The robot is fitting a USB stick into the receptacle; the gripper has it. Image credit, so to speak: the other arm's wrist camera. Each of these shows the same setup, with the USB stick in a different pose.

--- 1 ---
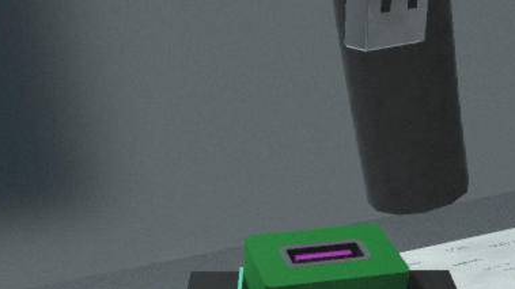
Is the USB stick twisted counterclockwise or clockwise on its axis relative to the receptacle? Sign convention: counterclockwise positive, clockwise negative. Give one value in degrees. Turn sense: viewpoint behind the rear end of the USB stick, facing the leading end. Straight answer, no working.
24
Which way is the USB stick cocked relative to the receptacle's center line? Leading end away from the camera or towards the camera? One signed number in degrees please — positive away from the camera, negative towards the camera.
-6
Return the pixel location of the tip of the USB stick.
(385, 43)
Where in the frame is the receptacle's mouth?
(325, 253)
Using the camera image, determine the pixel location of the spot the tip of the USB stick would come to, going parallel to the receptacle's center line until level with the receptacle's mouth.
(364, 251)

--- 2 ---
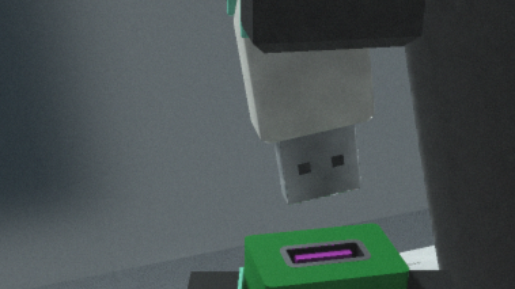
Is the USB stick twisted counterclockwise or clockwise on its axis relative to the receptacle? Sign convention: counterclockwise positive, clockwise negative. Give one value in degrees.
-2
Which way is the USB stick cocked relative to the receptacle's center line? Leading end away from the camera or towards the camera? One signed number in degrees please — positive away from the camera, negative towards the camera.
3
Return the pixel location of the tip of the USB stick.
(321, 191)
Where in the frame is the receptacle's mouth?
(325, 253)
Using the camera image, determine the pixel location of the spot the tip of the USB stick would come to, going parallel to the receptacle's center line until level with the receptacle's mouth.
(318, 250)
